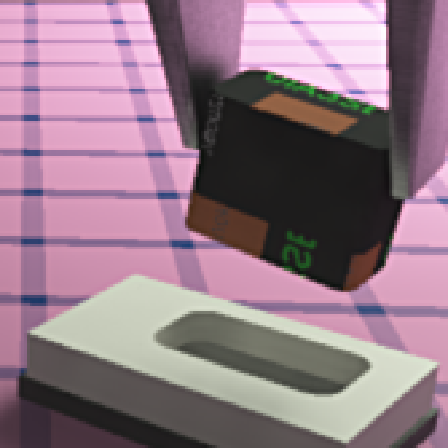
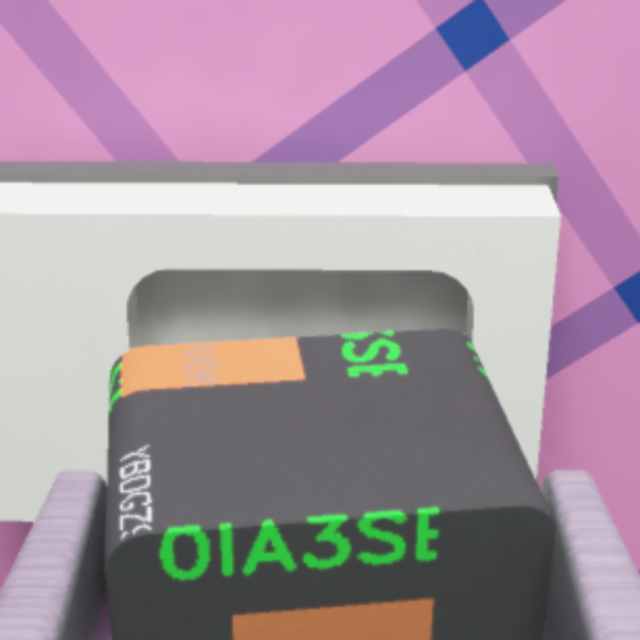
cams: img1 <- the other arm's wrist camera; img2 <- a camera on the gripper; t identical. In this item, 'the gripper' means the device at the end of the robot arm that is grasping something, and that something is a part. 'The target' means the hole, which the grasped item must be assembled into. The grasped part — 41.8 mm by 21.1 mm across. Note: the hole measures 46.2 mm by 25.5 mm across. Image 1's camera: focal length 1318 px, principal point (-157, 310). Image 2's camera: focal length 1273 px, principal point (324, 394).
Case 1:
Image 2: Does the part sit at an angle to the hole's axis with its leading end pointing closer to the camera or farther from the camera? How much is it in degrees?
3 deg closer

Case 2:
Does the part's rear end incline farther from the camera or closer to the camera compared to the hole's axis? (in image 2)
Farther
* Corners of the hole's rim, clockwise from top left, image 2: (122, 268), (476, 270), (466, 439), (136, 437)
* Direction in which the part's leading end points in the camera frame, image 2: [-0.13, -0.52, 0.84]

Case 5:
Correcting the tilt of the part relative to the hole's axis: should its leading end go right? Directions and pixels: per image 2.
Yes

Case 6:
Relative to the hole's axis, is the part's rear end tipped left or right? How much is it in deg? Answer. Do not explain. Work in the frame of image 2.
9 deg right
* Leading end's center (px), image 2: (295, 415)

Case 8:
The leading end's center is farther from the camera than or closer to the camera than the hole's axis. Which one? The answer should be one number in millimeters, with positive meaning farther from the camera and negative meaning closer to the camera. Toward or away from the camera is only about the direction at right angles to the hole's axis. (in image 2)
-4.8

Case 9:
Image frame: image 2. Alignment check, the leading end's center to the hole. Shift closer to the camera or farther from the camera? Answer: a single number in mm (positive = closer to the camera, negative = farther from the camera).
-4.8
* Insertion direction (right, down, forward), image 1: [0.02, 0.91, 0.41]
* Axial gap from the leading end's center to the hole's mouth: 24.9 mm
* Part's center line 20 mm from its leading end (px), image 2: (317, 519)
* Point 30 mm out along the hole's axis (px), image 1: (273, 228)
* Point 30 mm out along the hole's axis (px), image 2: (292, 473)
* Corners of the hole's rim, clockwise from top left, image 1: (142, 339), (198, 306), (380, 361), (329, 401)
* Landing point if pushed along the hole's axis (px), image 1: (270, 343)
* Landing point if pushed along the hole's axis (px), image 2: (302, 324)

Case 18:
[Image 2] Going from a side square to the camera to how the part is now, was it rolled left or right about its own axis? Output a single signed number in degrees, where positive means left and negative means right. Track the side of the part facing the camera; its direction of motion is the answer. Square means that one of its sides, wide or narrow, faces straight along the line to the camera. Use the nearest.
-9
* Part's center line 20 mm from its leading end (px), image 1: (302, 164)
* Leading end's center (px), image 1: (282, 244)
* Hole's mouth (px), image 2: (300, 356)
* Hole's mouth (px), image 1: (259, 350)

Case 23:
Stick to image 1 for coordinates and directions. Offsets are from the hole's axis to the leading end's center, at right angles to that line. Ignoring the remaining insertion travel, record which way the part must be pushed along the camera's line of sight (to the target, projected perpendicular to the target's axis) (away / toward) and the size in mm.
Toward, 4.3 mm
